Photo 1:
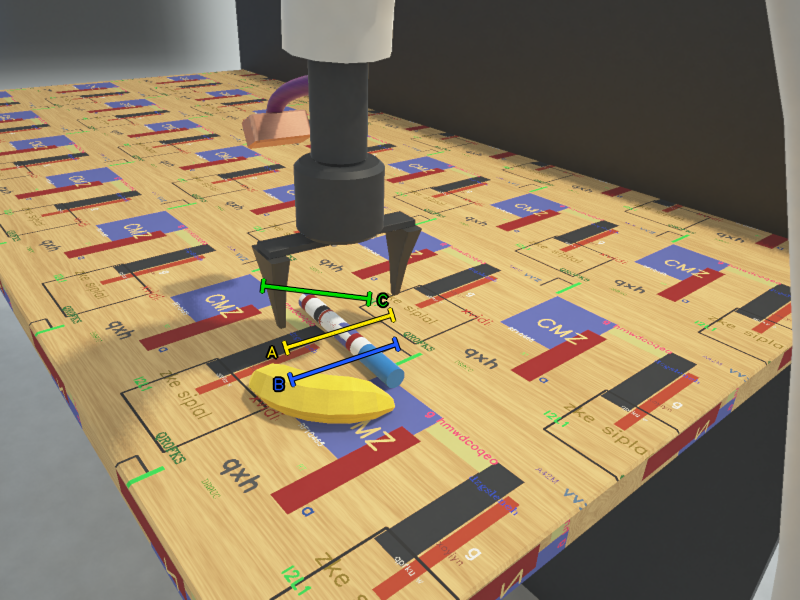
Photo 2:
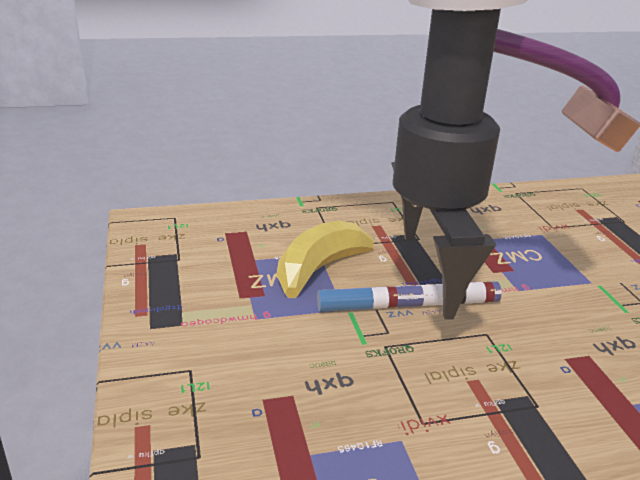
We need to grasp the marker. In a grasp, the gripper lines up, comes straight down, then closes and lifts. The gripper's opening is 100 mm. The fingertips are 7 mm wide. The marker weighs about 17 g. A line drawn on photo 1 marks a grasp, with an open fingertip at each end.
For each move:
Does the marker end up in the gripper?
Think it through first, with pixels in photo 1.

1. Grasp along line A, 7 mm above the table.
Open fingertips: (285, 347) and (391, 314)
Way in: clear.
The fingers overlap it by 9 mm from their tips.
Width at the pads: 15 mm
Once gripped, the pads press on it head-on.
Weight: about 17 g
Center of mass: (347, 335), 11 mm horizontally from the middle of where it's gripped
The pads can hold that.
Answer: Yes
